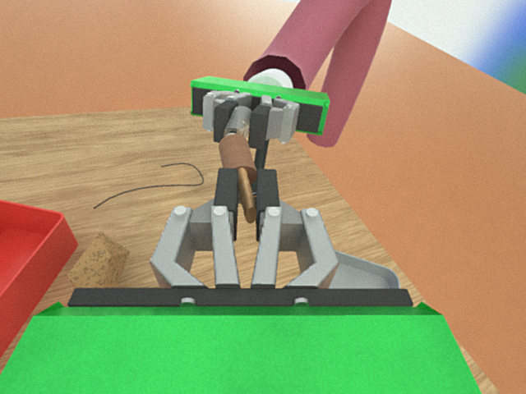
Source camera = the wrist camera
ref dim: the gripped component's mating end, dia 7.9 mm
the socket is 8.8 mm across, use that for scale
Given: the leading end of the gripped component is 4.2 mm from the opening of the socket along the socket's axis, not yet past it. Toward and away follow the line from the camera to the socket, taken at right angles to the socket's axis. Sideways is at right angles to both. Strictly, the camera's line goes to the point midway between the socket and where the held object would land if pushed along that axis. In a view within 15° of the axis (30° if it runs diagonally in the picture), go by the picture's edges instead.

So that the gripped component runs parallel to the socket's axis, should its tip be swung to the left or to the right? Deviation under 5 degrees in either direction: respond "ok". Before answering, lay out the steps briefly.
Tip at (231, 138)
50 mm back along its center line: (249, 207)
If it were straight, that would be at (203, 206)
The difference has a component of 42.6 px to the right
At about 2.18 px/mm, that's 42.6 / 2.18 = 19.5 mm
Its rear end leans asin(19.5 / 50) = 23° that way, so its tip points to the left
Answer: right
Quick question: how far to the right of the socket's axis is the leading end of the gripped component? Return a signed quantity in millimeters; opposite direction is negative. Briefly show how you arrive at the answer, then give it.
Tip at (231, 138), socket at (234, 137)
Gap along the axis ≈ 4.2 mm
Pushed straight in, it lands at (233, 133)
Its miss has a component of 2.6 px to the left
Scale that way ≈ 1.73 px/mm
Offset = 2.6 / 1.73 = 1.5 mm
Answer: -1.5
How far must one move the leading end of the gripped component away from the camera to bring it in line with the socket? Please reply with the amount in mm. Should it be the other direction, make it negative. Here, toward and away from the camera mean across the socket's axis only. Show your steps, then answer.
Tip at (231, 138), socket at (234, 137)
Gap along the axis ≈ 4.2 mm
Pushed straight in, it lands at (233, 133)
Its miss has a component of 2.8 px nearer to the camera
Scale that way ≈ 1.3 px/mm
Offset = 2.8 / 1.3 = 2.2 mm
Answer: 2.2
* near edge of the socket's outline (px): (236, 131)
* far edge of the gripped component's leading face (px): (229, 143)
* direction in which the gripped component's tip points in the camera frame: [-0.23, -0.76, 0.60]
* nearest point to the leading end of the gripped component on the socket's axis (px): (232, 141)
